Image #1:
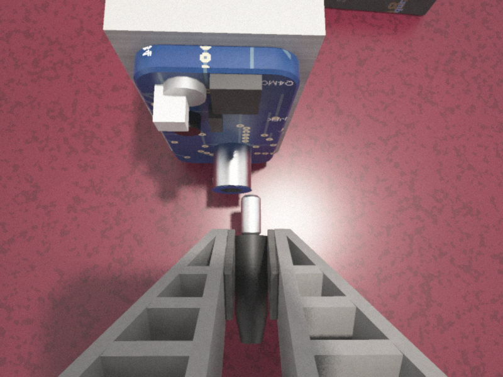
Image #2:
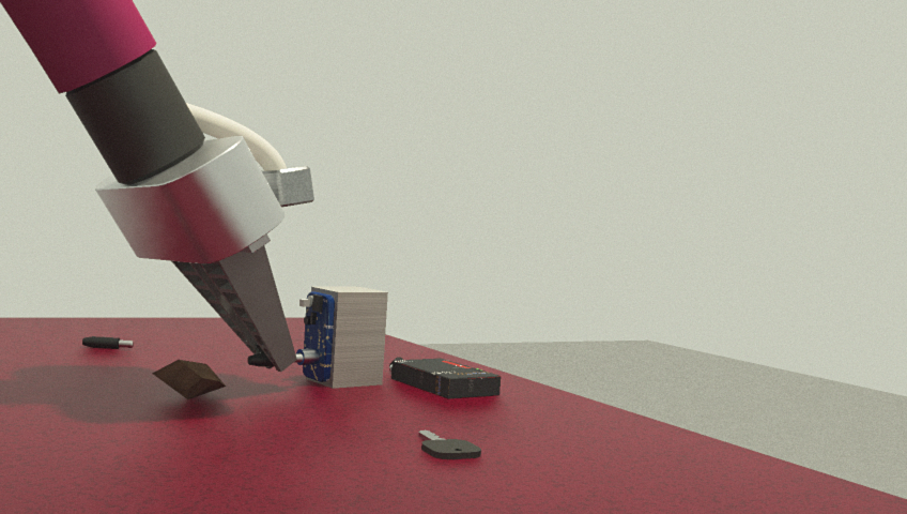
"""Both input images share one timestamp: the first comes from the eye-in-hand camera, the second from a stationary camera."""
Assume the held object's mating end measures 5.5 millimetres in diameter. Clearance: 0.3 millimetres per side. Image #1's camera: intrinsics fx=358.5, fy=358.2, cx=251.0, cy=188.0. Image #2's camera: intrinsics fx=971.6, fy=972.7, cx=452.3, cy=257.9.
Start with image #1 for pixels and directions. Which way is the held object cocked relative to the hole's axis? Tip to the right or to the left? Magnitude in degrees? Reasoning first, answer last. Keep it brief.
Tip at (250, 195)
30 mm back along its center line: (251, 309)
If it were straight, that would be at (251, 309)
The difference has a component of 0.0 px to the right
At about 3.86 px/mm, that's 0.0 / 3.86 = 0.0 mm
Its rear end leans asin(0.0 / 30) = 0° that way
=> 0°
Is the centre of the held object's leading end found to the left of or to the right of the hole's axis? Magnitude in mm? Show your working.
Tip at (250, 195), hole at (232, 190)
Gap along the axis ≈ 1.6 mm
Pushed straight in, it lands at (250, 190)
Its miss has a component of 18.9 px to the right
Scale that way ≈ 3.62 px/mm
Offset = 18.9 / 3.62 = 5.2 mm
=> Right, 5.2 mm
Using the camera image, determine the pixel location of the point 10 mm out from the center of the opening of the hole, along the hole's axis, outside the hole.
(231, 226)
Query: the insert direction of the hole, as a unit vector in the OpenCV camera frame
[0.00, -0.98, 0.20]
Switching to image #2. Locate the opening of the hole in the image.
(299, 357)
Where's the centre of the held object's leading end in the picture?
(301, 357)
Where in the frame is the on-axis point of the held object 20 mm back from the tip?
(274, 359)
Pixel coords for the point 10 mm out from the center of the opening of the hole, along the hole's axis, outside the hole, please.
(286, 357)
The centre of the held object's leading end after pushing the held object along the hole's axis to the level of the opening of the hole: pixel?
(303, 357)
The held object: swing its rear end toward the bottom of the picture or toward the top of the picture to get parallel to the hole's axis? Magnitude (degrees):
0°
